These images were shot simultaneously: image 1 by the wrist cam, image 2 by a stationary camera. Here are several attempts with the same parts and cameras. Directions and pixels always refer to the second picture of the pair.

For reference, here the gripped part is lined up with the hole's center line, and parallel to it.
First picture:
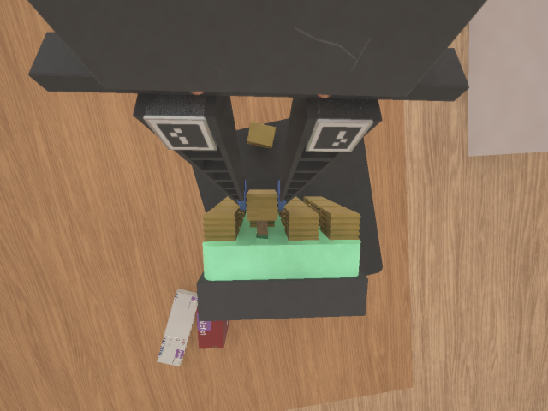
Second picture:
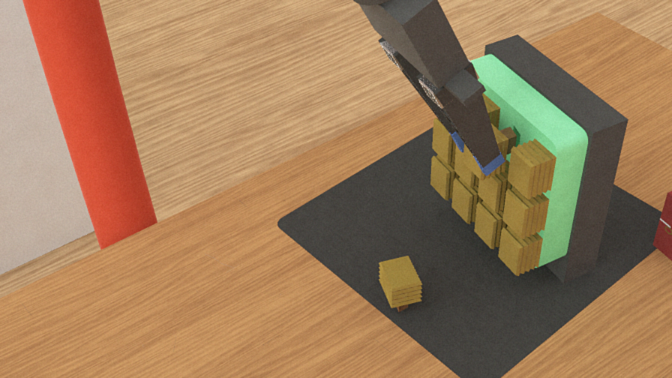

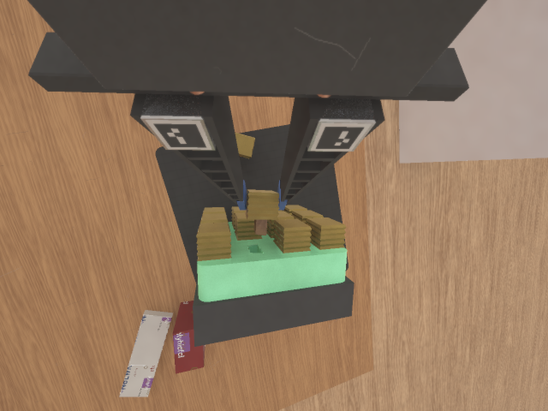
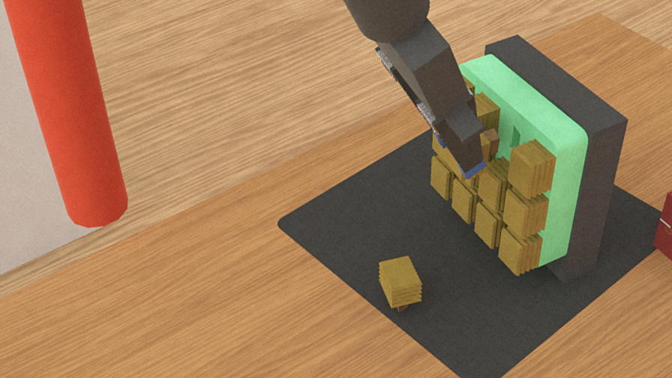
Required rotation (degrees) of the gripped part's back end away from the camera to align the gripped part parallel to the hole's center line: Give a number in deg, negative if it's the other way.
-3
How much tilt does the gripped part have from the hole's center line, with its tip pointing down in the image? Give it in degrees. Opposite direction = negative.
1
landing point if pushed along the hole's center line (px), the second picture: (512, 135)
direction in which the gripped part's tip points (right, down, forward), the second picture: [0.90, -0.32, 0.28]
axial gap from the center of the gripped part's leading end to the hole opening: 14.5 mm

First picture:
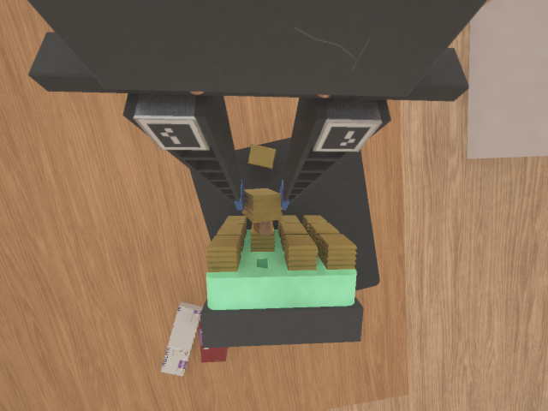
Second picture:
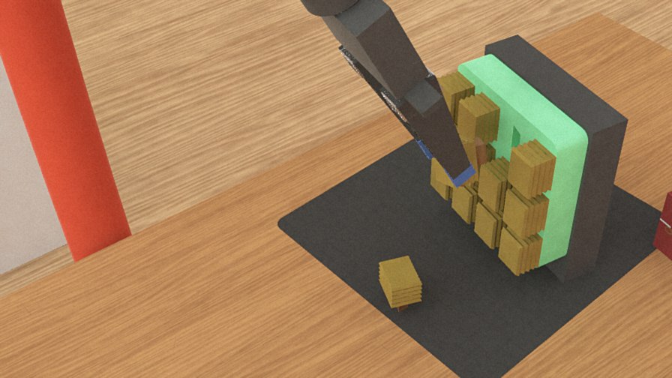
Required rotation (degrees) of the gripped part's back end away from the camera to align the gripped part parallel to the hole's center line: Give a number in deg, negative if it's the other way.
3
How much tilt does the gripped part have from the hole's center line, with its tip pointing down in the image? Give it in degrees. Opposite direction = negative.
2
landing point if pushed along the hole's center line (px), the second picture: (516, 139)
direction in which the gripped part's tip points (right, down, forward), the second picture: [0.88, -0.28, 0.37]
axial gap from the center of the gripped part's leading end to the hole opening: 29.5 mm

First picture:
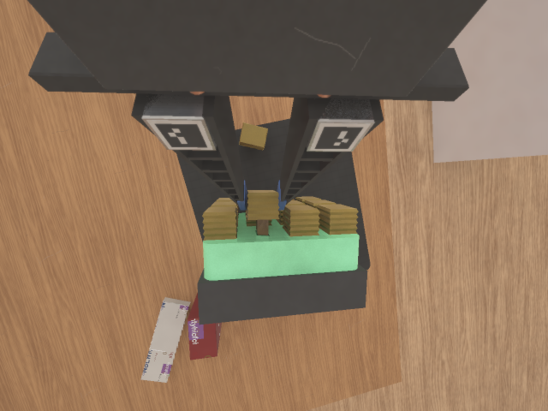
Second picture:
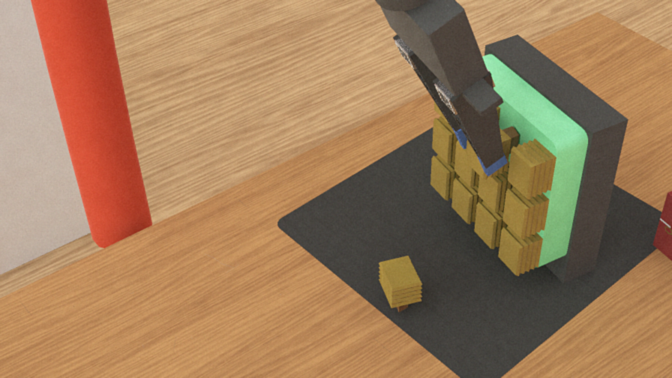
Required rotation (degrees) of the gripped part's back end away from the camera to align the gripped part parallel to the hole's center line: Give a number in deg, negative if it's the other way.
0
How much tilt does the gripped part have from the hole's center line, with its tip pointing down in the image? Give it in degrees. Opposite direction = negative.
0
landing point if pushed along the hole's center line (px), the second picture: (515, 139)
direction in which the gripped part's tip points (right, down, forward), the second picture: [0.88, -0.33, 0.33]
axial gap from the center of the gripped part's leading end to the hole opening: 0.2 mm

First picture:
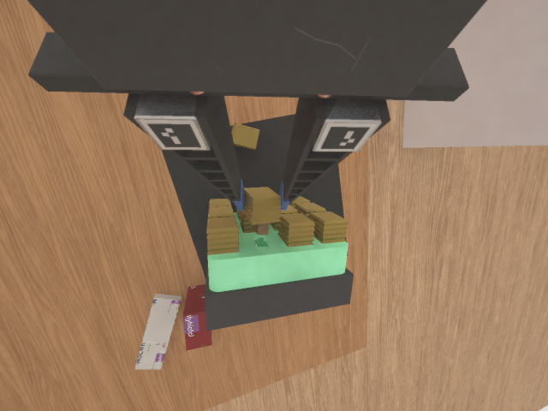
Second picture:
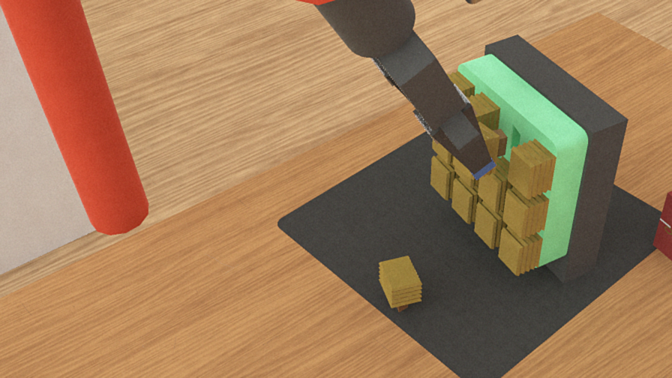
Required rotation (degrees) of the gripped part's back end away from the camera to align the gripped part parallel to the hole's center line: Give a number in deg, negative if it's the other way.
5
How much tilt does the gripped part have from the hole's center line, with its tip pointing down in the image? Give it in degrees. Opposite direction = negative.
5
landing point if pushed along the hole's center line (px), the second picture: (516, 138)
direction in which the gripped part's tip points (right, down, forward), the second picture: [0.89, -0.23, 0.40]
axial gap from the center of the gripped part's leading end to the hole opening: 12.2 mm
